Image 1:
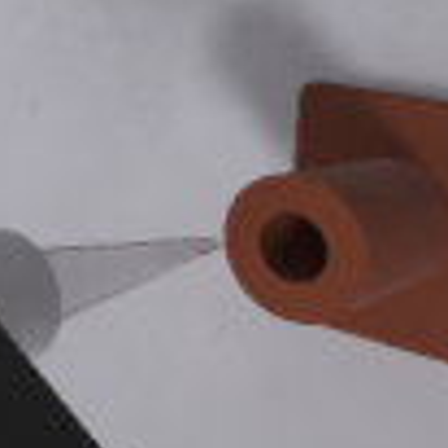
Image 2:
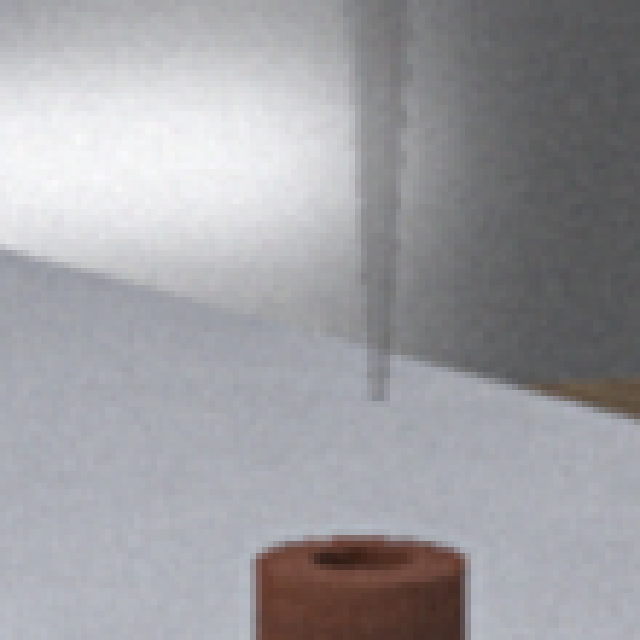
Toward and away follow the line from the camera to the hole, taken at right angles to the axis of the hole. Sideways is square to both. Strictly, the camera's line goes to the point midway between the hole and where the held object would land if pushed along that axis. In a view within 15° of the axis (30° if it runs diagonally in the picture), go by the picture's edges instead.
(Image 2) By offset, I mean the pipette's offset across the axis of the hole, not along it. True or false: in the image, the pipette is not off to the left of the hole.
True
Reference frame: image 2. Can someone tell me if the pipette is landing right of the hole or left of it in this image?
It's landing right of it.
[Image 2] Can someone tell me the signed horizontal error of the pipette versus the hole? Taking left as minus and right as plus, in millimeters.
+1.5 mm
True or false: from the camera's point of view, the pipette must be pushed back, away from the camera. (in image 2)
False
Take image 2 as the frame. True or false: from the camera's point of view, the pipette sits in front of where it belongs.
False
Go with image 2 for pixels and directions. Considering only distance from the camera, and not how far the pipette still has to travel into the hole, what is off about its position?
It is too far from the camera
